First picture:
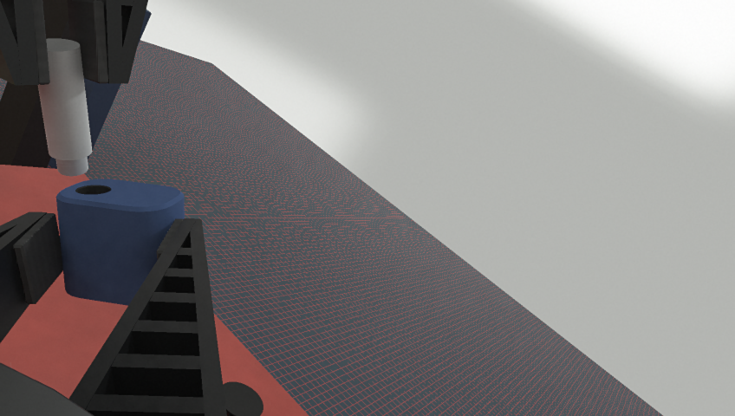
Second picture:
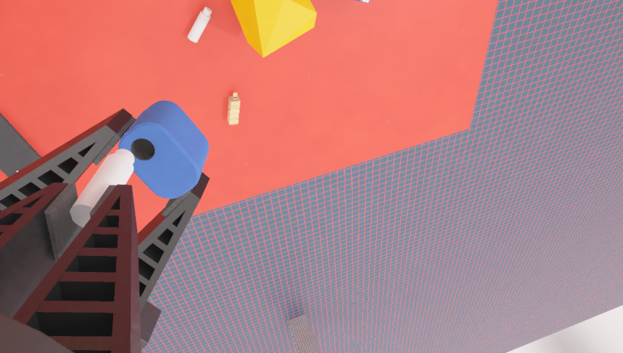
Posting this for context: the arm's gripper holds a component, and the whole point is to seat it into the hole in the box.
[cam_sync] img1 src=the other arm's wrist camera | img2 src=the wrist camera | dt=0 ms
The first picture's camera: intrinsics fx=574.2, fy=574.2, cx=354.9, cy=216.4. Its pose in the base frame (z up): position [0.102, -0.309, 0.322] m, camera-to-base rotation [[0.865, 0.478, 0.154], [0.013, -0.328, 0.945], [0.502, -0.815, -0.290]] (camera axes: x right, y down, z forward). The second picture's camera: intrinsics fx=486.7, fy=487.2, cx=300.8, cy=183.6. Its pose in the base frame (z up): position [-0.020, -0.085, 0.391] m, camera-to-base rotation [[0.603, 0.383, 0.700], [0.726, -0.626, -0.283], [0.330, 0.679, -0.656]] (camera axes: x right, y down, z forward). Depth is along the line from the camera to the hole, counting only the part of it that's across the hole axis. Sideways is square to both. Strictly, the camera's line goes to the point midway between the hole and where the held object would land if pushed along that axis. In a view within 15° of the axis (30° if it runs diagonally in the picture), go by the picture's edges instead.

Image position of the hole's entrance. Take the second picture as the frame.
(142, 149)
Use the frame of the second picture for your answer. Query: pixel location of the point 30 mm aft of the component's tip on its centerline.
(87, 214)
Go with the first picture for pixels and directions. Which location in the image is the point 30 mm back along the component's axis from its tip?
(56, 50)
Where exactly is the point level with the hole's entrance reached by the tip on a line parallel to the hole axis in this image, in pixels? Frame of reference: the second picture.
(129, 150)
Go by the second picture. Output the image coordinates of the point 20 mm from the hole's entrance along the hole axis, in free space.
(126, 173)
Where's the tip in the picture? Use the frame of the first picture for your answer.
(73, 169)
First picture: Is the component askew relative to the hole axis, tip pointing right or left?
Right
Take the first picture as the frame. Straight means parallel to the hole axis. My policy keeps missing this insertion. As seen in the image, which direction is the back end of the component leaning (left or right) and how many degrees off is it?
Left, 2 degrees
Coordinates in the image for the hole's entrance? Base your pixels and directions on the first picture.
(93, 189)
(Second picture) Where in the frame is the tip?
(124, 156)
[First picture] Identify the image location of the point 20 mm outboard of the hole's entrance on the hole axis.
(87, 112)
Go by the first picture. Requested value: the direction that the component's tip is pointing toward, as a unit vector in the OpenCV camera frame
[-0.13, 0.84, 0.52]
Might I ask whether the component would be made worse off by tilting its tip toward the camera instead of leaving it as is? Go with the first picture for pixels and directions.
No
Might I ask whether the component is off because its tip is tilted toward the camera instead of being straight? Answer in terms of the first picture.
No
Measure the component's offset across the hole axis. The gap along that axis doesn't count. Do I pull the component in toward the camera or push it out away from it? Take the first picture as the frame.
Push it out away from the camera, 1.8 mm.
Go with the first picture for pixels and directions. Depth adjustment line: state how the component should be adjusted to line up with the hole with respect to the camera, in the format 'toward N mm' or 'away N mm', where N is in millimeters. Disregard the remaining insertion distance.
away 1.8 mm
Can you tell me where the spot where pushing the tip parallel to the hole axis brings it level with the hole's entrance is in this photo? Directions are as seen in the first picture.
(75, 192)
